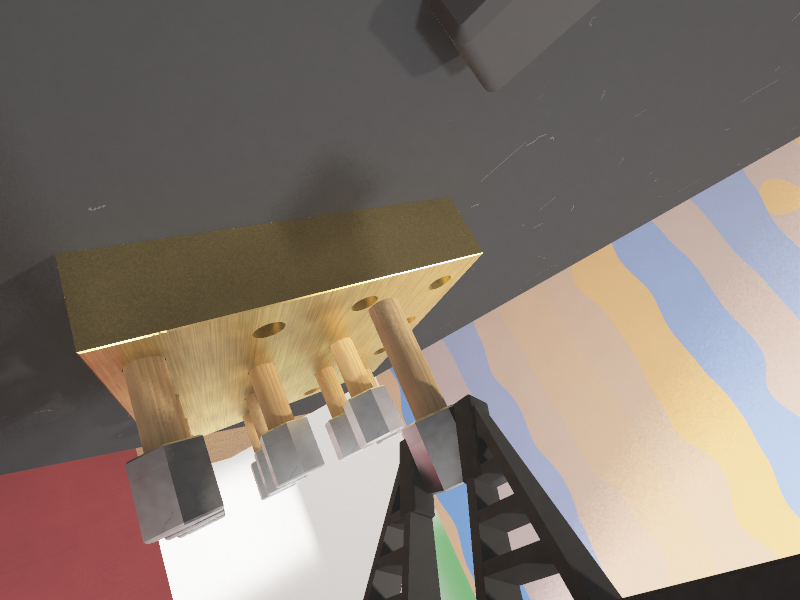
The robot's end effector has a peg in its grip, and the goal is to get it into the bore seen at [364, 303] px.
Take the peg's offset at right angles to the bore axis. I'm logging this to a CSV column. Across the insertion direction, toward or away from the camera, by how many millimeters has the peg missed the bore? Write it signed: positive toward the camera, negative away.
14.3

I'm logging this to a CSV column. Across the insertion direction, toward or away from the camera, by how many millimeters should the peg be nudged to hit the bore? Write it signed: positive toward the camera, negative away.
-14.3

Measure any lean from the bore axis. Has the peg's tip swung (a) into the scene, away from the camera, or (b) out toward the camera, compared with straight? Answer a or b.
a

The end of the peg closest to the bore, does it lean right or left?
It leans right.

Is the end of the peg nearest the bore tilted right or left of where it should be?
right

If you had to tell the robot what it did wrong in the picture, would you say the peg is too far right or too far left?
I'd say it's too far right.
